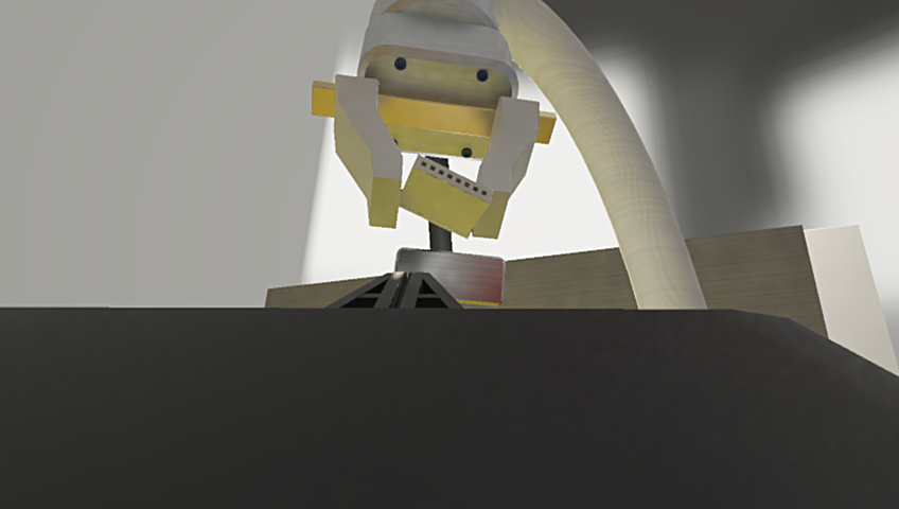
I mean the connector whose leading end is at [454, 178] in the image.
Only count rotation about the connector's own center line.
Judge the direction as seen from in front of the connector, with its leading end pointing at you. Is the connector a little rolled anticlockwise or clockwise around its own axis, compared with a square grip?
clockwise

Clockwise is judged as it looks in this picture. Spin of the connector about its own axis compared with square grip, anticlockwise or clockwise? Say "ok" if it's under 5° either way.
clockwise
